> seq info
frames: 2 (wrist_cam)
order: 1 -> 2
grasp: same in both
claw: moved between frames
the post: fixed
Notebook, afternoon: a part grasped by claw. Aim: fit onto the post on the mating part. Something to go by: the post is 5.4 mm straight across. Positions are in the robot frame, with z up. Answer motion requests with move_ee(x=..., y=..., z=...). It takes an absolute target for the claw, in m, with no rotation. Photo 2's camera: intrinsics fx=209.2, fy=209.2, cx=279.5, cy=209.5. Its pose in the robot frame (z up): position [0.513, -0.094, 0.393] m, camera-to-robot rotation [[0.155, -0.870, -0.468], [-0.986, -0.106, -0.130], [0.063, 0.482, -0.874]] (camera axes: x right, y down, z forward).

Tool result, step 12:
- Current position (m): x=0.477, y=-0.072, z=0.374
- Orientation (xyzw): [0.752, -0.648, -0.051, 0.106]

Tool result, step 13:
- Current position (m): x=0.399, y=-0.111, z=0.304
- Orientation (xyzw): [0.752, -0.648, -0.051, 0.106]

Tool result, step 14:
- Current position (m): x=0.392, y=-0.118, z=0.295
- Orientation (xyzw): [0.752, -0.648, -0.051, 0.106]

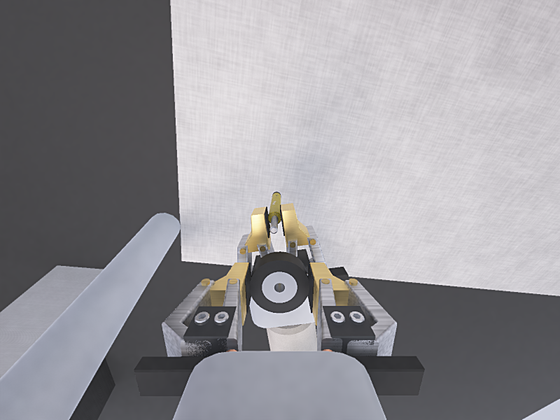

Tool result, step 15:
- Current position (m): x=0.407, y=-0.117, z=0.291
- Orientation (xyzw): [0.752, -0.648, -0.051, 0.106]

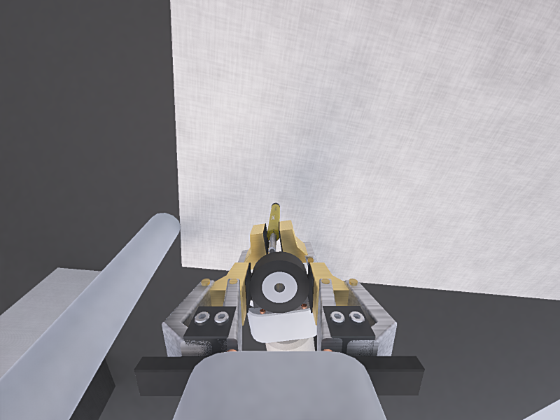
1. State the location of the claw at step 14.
x=0.392, y=-0.118, z=0.295
